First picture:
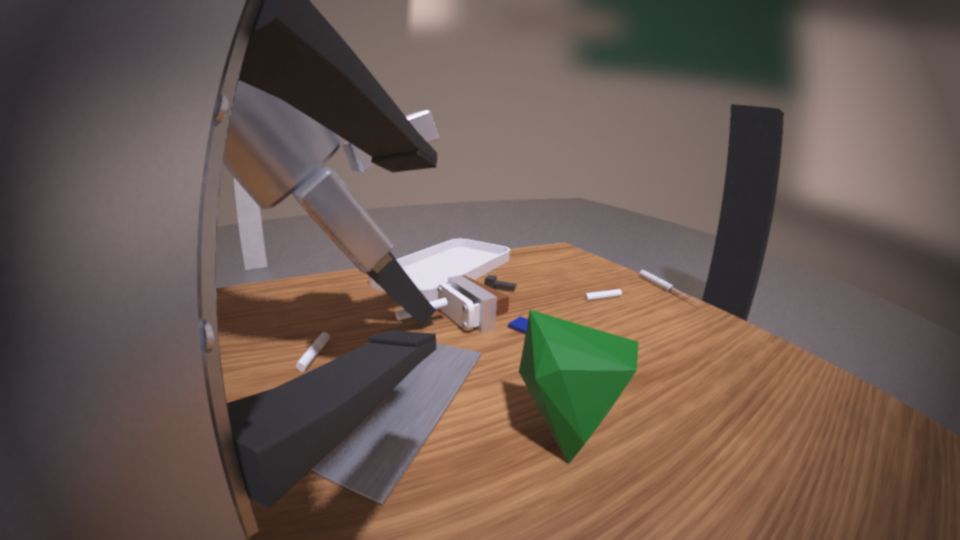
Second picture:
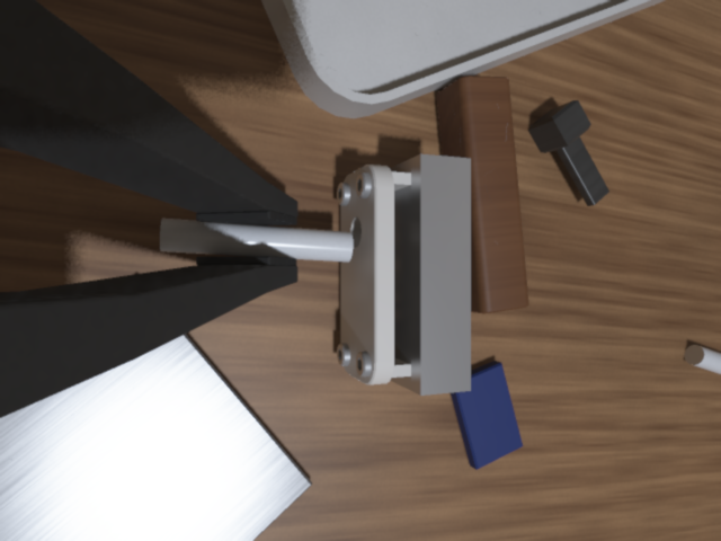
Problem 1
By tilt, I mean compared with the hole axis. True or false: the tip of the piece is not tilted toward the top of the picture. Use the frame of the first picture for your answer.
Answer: False
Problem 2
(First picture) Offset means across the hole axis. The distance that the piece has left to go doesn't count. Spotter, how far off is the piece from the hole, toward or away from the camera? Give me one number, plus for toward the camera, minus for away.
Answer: +4.5 mm
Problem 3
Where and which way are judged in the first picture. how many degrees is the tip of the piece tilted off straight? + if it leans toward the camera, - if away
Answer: +5°
